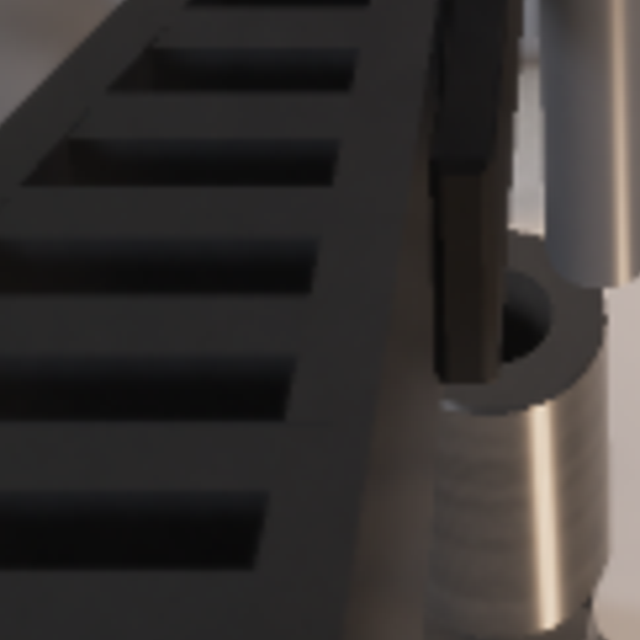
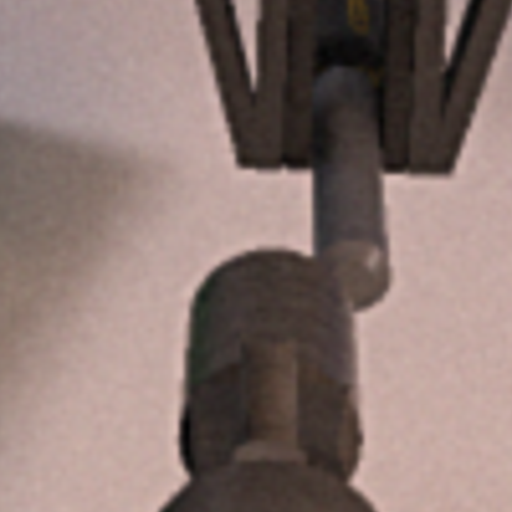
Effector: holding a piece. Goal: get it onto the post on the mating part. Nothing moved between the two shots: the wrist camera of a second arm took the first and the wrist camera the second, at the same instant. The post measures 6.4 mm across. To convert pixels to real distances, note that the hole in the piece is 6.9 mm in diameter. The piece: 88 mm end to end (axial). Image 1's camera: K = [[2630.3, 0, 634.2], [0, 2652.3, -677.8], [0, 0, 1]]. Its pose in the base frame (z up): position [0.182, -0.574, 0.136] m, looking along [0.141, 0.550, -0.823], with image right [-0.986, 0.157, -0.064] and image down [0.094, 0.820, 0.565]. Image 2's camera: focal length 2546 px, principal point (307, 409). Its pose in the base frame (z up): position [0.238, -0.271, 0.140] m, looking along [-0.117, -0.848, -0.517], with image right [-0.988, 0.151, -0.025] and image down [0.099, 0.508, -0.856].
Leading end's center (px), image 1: (494, 315)
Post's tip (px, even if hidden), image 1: (601, 259)
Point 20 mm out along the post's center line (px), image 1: (606, 491)
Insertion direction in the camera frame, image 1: [-0.01, -0.87, -0.49]
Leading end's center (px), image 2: (272, 324)
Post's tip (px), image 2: (352, 282)
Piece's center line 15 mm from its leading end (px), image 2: (270, 408)
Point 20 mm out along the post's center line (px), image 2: (358, 391)
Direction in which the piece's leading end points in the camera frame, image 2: [-0.01, -0.44, 0.90]
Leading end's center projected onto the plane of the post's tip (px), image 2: (272, 293)
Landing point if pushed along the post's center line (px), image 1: (490, 243)

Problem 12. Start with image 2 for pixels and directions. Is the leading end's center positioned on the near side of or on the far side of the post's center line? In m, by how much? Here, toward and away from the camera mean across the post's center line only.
Far side, 0.001 m

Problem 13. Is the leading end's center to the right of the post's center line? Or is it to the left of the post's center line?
Left
